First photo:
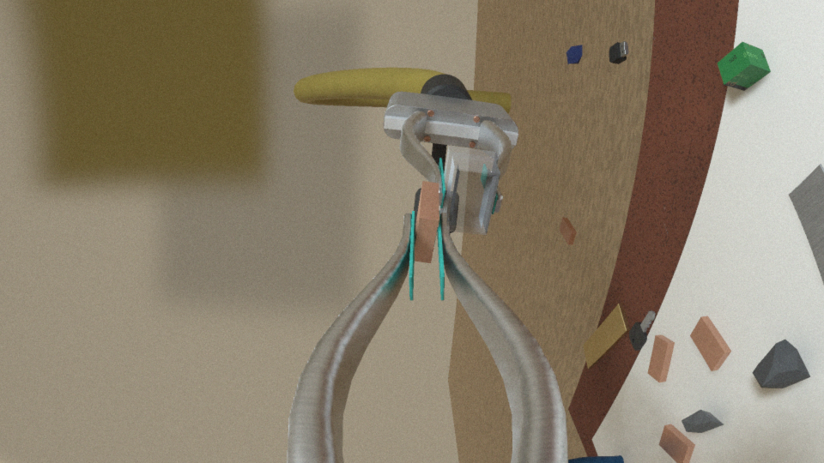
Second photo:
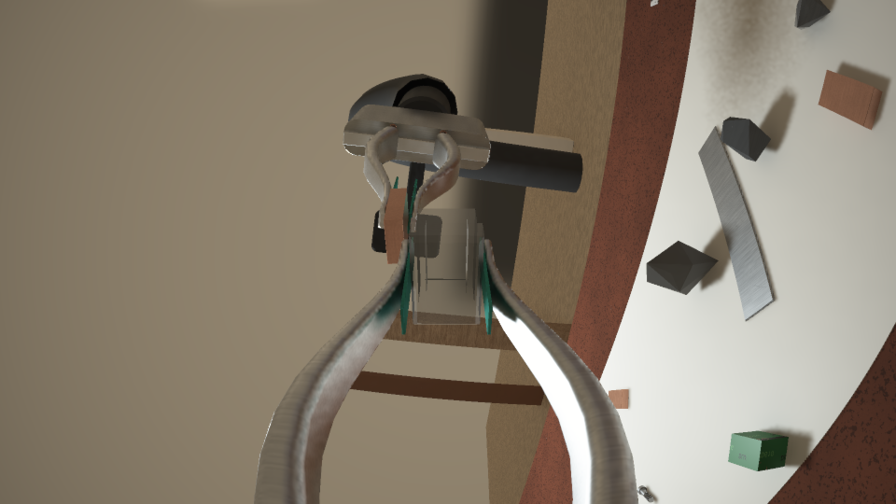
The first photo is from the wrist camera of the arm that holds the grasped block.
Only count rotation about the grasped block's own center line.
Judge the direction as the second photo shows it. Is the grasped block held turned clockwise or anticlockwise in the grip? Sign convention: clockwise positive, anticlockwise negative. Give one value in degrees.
-9
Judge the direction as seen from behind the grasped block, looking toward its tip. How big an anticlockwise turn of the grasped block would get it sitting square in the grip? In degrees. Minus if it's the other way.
9
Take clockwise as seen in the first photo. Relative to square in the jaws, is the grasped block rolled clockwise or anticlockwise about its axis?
clockwise
